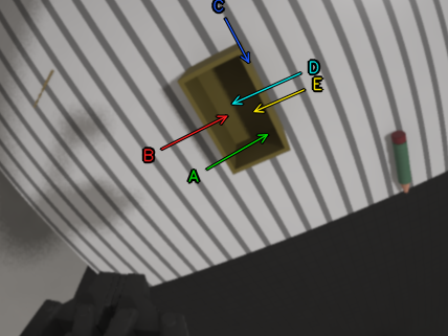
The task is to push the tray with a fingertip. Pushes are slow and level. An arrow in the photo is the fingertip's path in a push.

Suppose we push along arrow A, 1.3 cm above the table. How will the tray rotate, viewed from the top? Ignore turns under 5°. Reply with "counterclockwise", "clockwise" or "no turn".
counterclockwise
